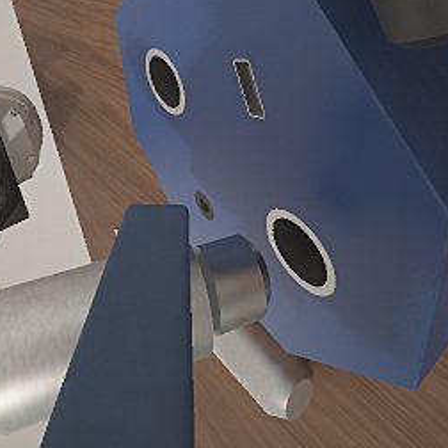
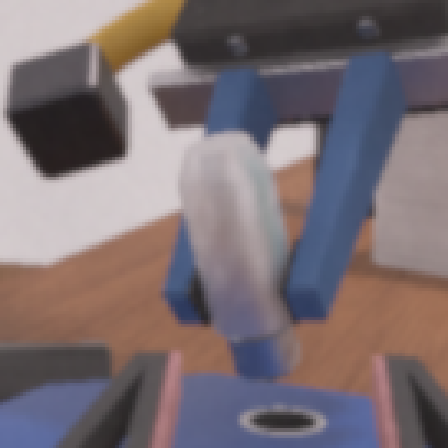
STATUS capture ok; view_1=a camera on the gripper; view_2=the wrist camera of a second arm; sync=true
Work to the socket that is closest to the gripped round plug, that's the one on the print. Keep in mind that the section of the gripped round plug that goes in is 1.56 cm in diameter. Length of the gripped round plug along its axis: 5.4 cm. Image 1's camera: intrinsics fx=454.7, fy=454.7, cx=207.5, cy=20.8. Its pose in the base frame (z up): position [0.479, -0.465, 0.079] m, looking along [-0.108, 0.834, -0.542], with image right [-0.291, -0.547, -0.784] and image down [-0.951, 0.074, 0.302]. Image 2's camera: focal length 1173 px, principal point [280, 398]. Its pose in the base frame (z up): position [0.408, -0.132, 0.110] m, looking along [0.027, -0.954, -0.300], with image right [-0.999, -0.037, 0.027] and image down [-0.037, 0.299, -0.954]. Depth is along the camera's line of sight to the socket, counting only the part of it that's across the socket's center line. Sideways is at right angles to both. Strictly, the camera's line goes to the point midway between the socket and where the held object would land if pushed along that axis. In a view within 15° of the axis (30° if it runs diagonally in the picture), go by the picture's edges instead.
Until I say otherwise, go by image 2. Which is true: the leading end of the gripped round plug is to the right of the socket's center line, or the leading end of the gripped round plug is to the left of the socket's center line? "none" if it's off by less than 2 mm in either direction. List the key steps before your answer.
Tip at [269, 370], socket at [283, 421]
Gap along the axis ≈ 11.8 mm
Pushed straight in, it lands at [268, 419]
Its miss has a component of 14.4 px to the left
Scale that way ≈ 4.34 px/mm
Offset = 14.4 / 4.34 = 3.3 mm
Answer: Left
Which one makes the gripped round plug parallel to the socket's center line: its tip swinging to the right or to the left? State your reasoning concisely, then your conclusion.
Tip at [269, 370]
50 mm back along its center line: [221, 163]
If it were straight, that would be at [275, 149]
The difference has a component of 52.6 px to the left
At about 4.73 px/mm, that's 52.6 / 4.73 = 11.1 mm
Its rear end leans asin(11.1 / 50) = 13° that way, so its tip points to the right
Answer: Left
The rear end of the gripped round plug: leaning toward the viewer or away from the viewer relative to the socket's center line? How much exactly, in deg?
12° toward
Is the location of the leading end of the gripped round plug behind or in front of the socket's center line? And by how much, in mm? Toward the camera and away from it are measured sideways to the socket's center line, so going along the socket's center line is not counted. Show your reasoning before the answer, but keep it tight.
Image 2: tip at [269, 370], socket at [283, 421]
Image 1: tip at [257, 271], socket at [298, 251]
Let g be the gap along the axis, d the offset away from image 2's camera, and s the offset to the right in image 2
s ≈ -3.3 mm
In image 2 it looks 11.5 mm out along the axis: 0.95 g + 0.32 d = 11.5
In image 1 it looks 9.0 mm out along the axis: 0.88 g - 0.37 d + 0.3 s = 9.0
Solving: g = 11.8 mm, d = 1.0 mm
Answer: 1.0 mm behind
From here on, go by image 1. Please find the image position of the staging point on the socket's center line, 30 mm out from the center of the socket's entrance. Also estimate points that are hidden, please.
[188, 345]
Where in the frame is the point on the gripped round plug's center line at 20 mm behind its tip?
[163, 303]
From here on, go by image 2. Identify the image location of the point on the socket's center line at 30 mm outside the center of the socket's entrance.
[286, 294]
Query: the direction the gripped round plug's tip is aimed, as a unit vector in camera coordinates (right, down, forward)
[0.20, 0.85, 0.48]
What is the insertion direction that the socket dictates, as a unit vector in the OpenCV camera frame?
[-0.03, 0.95, 0.30]
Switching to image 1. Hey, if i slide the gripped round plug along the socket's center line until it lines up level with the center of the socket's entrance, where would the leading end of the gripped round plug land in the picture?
[297, 239]
